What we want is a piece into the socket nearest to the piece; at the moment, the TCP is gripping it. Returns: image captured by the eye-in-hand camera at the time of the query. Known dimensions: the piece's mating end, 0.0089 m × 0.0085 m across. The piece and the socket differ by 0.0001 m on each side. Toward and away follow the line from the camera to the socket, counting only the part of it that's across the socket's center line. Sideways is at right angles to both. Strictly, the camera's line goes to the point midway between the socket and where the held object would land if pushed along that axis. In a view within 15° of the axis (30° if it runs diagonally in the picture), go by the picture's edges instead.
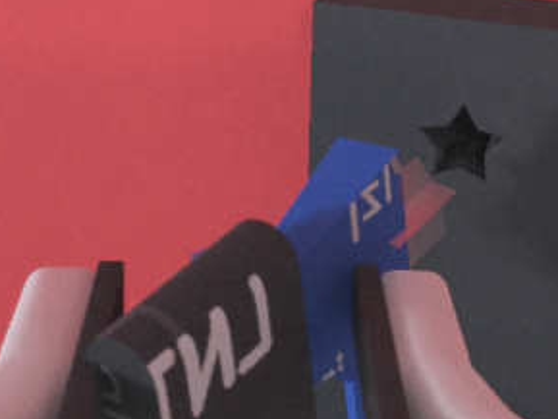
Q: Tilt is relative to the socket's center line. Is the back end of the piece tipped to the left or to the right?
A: left
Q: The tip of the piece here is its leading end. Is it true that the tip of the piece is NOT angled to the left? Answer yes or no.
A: yes
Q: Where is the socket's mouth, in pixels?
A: (461,146)
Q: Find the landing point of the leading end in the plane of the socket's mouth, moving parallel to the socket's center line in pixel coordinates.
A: (443,144)
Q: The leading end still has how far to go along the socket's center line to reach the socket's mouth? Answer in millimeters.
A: 12.7 mm
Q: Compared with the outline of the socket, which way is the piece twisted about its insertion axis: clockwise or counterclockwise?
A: It's twisted counterclockwise.
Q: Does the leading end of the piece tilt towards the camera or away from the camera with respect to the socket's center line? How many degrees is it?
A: towards, 12 degrees
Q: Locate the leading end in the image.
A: (421,194)
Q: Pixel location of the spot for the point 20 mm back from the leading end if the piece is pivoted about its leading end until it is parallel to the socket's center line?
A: (378,291)
